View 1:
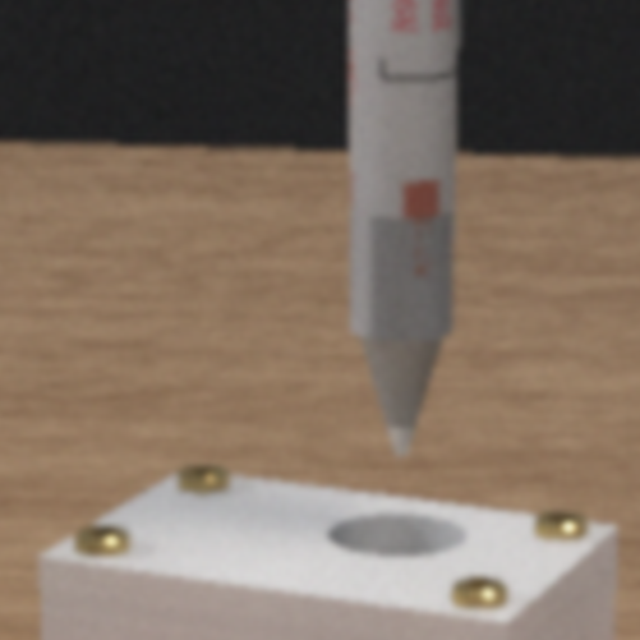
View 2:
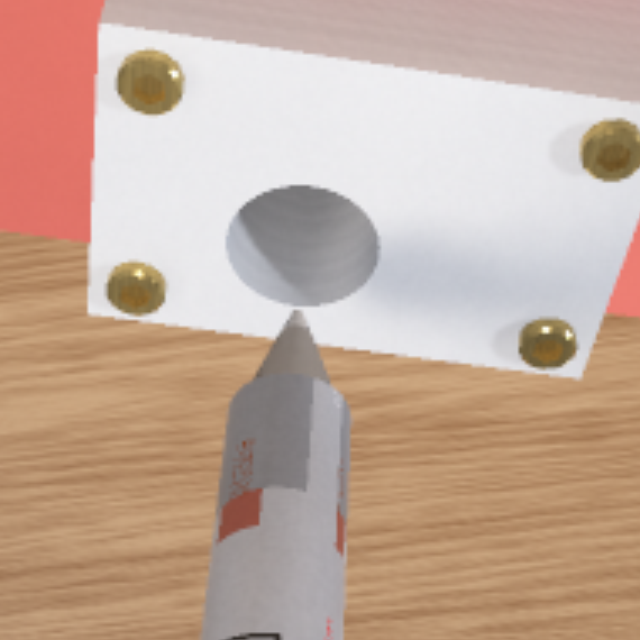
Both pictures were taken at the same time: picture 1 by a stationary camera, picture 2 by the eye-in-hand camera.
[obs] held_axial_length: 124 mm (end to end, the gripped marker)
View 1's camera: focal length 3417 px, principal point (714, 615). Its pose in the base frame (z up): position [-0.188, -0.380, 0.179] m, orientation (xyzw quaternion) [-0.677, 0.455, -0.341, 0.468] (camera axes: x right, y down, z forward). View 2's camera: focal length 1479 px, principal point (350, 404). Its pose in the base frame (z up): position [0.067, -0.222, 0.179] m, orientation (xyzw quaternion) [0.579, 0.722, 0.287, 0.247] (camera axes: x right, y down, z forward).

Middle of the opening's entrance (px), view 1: (397, 534)
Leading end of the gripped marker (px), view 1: (401, 455)
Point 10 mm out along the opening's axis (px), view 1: (398, 456)
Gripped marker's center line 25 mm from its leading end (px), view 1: (402, 253)
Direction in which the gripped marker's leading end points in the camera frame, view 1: [-0.04, 0.94, 0.33]
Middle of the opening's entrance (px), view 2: (302, 248)
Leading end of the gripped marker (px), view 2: (297, 313)
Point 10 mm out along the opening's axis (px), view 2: (298, 307)
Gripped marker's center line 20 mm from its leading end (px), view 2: (287, 448)
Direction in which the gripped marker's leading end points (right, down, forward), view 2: [0.03, -0.70, 0.71]
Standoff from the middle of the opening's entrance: 9.8 mm
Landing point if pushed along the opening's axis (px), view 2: (302, 256)
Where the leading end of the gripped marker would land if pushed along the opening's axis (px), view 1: (400, 532)

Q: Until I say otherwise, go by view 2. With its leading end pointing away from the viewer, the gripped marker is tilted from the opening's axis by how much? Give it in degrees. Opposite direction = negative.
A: 0

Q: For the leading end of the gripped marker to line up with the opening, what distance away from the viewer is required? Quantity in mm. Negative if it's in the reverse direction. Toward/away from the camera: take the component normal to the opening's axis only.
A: -1.1
